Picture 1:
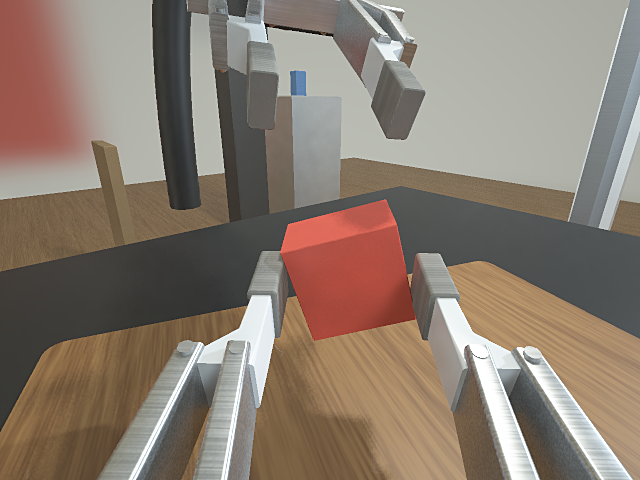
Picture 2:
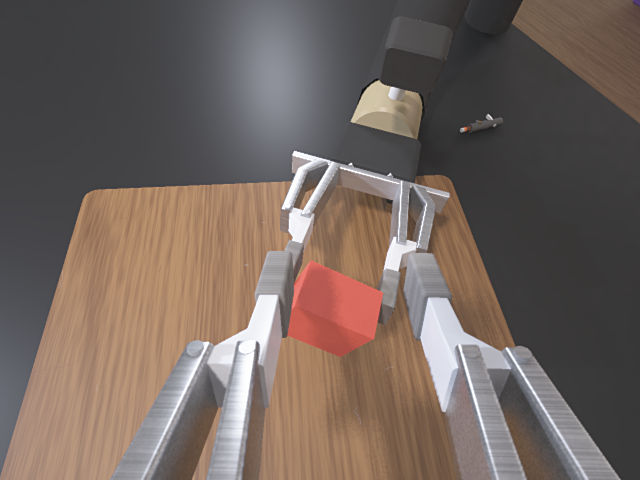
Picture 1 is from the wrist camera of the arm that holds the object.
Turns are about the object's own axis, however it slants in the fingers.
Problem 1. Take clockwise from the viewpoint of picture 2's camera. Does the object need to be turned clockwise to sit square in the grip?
no
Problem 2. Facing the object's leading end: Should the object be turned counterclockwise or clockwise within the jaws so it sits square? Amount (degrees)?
counterclockwise, 16 degrees
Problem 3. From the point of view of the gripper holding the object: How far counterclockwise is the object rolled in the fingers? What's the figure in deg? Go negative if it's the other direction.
16
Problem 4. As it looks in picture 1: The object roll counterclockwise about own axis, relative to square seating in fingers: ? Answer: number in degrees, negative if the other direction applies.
16
